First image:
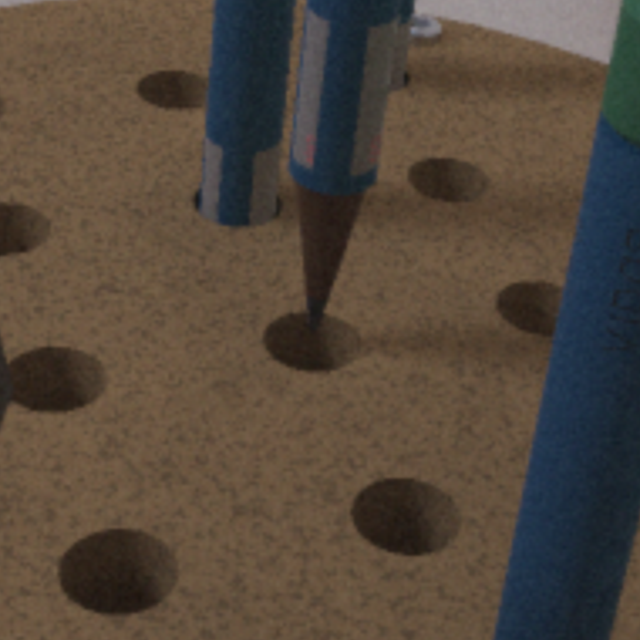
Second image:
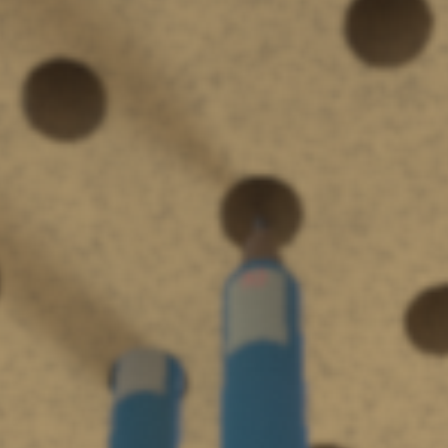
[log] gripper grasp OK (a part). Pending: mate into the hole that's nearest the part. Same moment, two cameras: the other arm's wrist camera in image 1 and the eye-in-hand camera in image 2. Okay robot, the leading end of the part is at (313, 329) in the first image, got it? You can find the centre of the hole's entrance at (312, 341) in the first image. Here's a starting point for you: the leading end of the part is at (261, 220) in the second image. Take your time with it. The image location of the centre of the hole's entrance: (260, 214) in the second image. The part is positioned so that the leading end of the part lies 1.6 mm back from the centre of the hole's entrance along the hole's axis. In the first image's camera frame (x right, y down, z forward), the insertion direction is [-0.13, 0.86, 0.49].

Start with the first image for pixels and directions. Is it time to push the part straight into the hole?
Yes. It's lined up and straight, so push it straight in.
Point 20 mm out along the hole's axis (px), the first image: (330, 189)
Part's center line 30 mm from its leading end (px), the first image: (342, 92)
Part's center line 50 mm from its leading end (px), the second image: (263, 423)
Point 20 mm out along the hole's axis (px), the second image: (262, 287)
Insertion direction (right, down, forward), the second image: [0.00, -0.62, 0.79]
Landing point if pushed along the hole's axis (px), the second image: (260, 215)
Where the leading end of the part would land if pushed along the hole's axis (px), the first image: (312, 341)
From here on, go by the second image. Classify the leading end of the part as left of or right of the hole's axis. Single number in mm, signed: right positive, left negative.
0.0
